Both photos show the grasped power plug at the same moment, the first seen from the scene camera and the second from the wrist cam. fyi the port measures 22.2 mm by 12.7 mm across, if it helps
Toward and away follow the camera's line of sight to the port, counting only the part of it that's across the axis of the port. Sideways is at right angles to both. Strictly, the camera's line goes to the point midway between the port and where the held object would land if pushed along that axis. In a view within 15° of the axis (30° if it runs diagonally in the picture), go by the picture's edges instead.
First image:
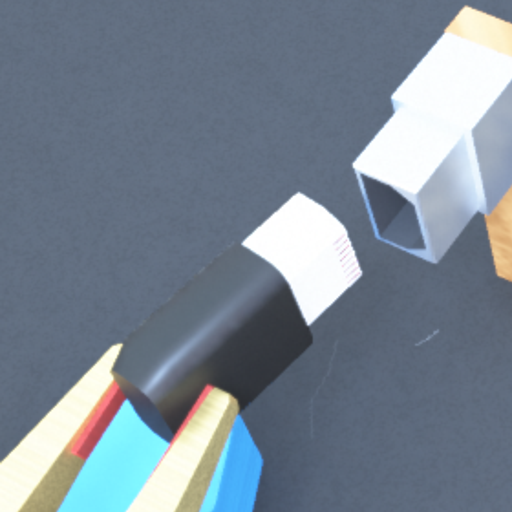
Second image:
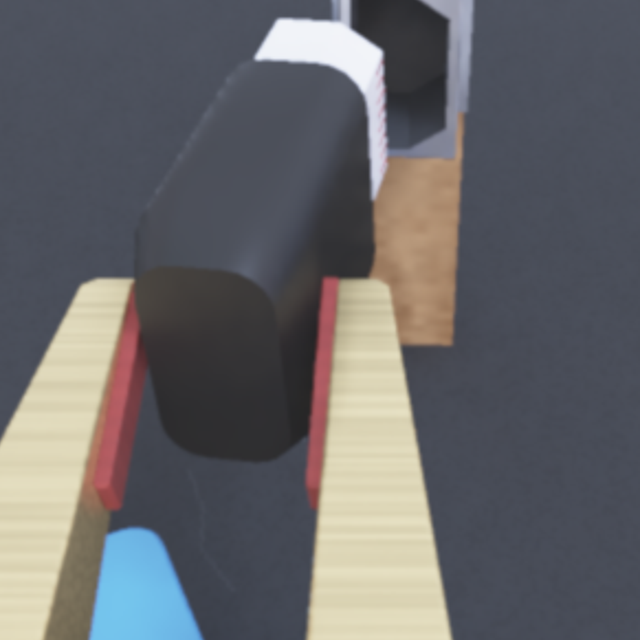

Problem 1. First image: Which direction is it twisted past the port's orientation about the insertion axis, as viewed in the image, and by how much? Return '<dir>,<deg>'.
counterclockwise,2
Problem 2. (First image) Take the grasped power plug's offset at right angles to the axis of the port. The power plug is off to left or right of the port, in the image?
Left
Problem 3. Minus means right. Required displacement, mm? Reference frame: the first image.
-7.0 mm
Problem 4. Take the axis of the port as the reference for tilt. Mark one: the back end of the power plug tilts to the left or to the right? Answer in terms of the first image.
left
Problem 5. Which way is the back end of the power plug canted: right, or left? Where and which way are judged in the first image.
It's canted left.
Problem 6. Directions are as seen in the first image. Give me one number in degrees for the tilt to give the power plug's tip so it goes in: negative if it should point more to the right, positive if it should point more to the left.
+7°
